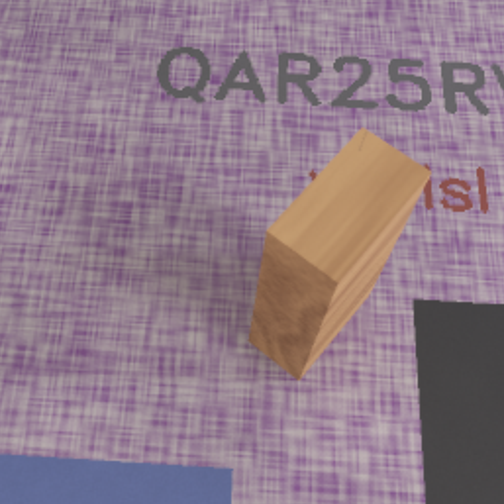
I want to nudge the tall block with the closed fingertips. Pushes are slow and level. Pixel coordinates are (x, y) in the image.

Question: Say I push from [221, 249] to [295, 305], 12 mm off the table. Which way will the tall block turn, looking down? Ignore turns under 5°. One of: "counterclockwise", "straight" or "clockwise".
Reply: counterclockwise
